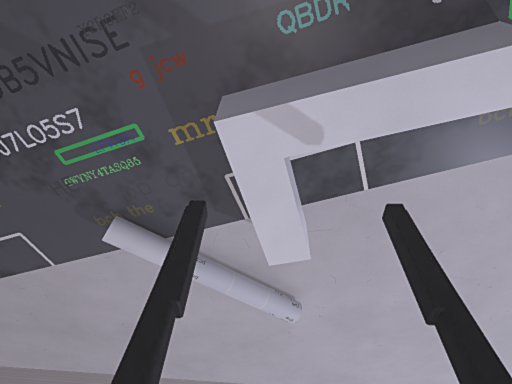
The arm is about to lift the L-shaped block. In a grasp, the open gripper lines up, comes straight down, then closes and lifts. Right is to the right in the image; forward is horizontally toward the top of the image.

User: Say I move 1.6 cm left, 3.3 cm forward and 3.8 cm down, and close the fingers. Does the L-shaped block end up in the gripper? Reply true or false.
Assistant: false

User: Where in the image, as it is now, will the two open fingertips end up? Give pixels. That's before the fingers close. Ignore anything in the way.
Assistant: [174, 84] and [335, 85]

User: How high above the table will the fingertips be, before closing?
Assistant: 1.4 cm
